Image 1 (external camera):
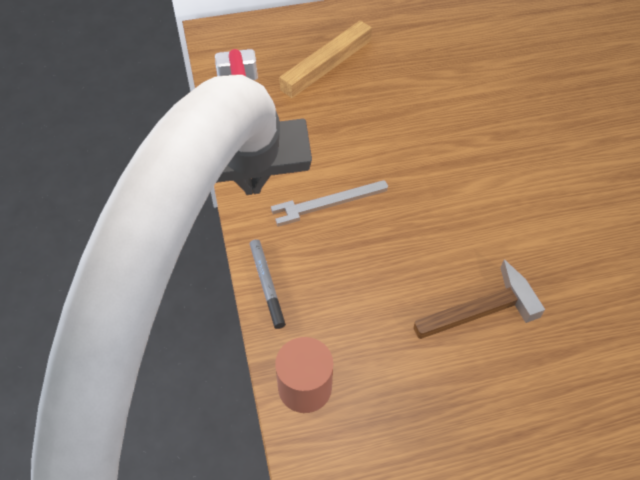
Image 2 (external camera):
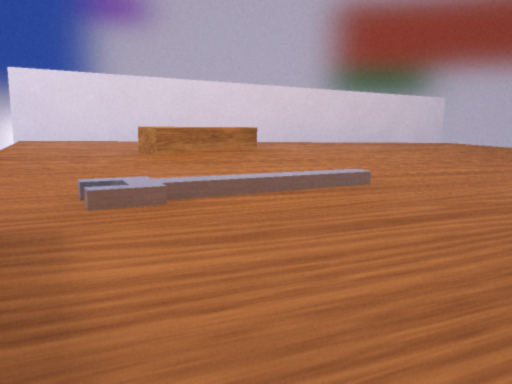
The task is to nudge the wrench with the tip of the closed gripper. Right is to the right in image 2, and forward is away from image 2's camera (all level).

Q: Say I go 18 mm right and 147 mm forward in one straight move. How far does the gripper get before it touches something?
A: All the way
